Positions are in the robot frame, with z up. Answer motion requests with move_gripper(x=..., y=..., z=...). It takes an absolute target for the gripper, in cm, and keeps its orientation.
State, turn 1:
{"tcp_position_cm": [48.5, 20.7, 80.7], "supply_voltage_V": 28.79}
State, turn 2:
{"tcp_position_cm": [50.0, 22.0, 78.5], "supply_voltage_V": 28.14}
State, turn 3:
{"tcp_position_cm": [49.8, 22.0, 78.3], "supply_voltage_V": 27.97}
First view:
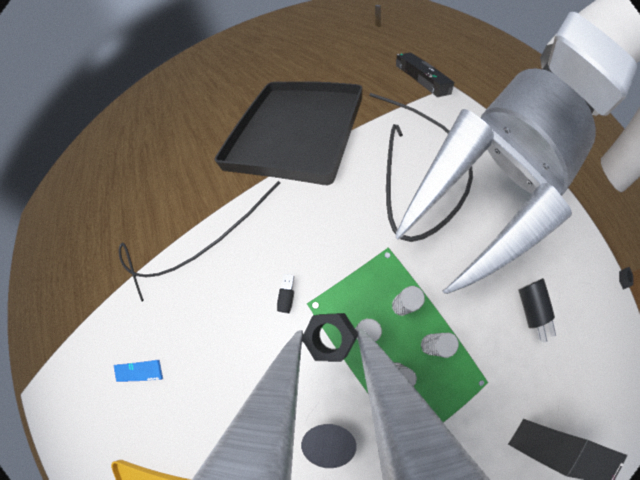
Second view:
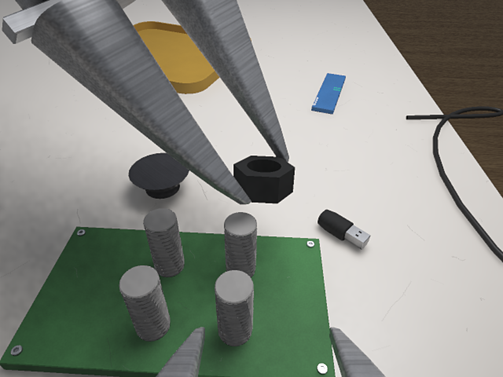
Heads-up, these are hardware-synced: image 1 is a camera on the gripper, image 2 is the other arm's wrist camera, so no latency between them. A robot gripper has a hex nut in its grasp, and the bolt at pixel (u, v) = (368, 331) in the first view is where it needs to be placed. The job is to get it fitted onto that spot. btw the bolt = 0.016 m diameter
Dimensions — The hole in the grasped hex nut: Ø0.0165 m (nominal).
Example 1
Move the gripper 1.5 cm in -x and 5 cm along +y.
move_gripper(x=48.3, y=27.0, z=78.3)
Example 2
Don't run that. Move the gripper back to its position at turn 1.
move_gripper(x=48.5, y=20.7, z=80.7)
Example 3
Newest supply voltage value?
27.97 V
